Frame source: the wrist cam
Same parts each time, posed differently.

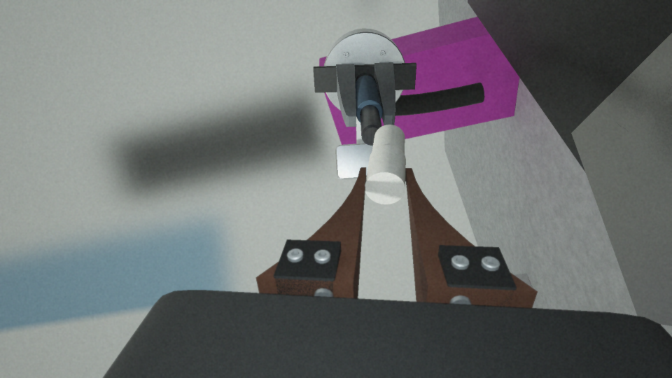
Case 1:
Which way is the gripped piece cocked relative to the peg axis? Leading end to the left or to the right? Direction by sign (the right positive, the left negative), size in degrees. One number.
9
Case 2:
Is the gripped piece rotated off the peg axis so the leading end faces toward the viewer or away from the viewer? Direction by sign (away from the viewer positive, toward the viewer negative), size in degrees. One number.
-6
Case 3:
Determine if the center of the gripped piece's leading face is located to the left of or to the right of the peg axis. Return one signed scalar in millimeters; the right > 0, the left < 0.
9.5

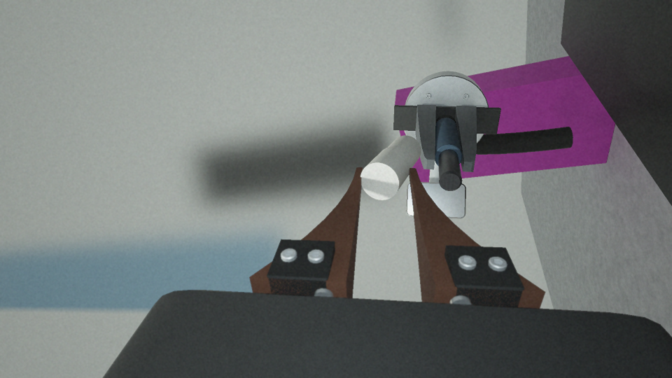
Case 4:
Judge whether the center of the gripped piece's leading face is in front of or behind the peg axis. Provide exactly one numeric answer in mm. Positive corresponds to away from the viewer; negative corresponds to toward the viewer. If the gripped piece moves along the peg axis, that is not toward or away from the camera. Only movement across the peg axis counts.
-20.1
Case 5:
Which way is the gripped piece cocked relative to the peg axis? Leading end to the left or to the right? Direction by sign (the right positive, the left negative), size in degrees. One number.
11
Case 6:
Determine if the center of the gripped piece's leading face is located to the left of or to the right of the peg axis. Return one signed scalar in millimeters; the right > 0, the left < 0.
-25.9

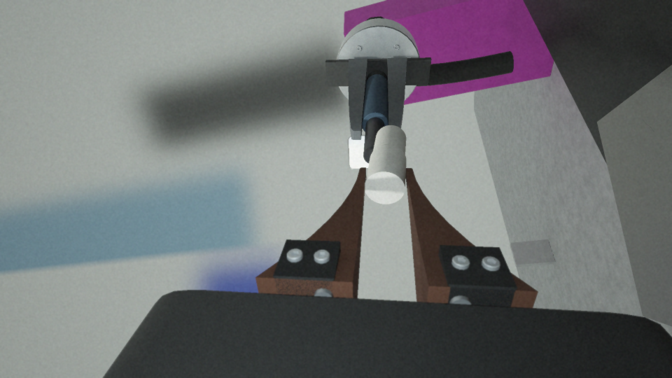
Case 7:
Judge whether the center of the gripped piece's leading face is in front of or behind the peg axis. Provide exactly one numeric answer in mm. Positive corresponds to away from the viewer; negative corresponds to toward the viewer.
-12.9
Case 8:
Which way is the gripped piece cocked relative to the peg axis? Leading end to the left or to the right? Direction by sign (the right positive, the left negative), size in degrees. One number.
5
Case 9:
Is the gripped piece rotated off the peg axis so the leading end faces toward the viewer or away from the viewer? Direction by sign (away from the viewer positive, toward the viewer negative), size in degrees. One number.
0
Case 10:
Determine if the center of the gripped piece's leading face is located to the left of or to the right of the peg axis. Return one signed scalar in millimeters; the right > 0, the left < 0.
10.0
